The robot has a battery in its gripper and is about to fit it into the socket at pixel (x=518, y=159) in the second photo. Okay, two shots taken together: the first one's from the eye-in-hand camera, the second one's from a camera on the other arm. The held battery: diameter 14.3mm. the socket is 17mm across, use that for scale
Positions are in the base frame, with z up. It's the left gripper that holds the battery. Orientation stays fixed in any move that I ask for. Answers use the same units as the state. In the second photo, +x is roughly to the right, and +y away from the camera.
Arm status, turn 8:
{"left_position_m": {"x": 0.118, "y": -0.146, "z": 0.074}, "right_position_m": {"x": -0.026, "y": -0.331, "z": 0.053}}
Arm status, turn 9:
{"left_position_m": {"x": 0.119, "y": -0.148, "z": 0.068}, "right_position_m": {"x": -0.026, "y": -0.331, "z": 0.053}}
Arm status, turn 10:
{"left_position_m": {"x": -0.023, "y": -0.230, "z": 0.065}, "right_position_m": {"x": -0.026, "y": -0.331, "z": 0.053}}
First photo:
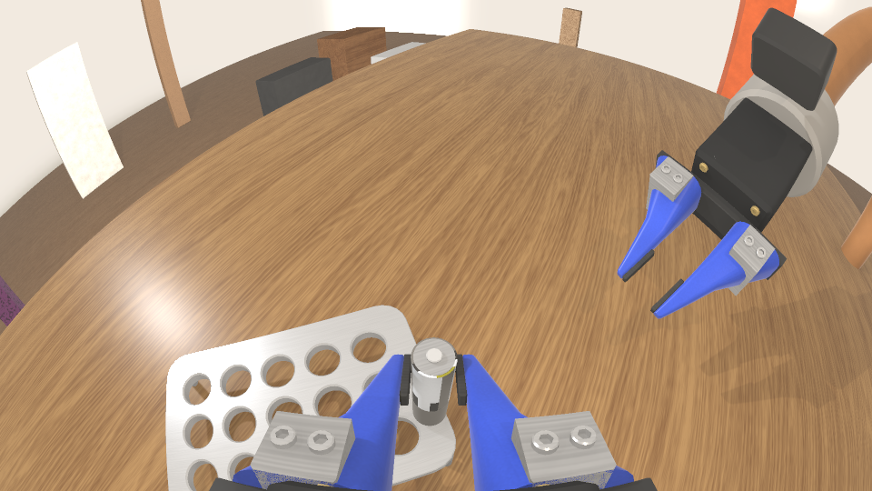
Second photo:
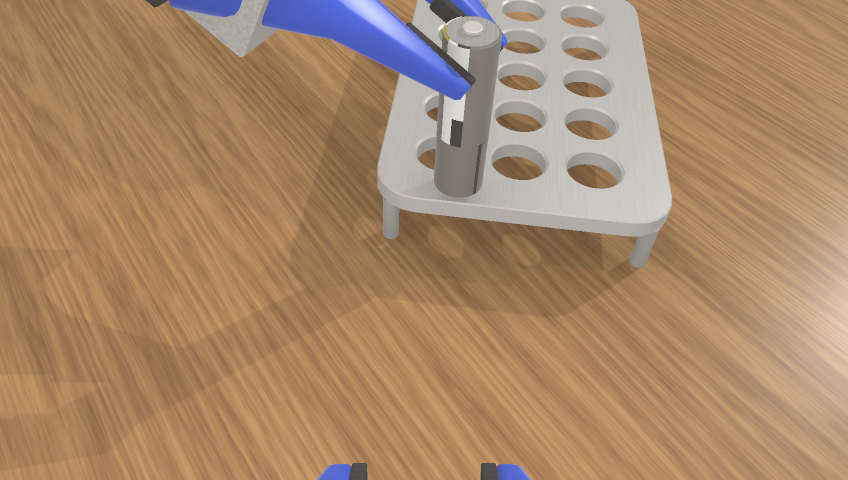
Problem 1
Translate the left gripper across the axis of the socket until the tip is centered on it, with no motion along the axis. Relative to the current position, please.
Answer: {"x": 0.018, "y": 0.016, "z": 0.000}
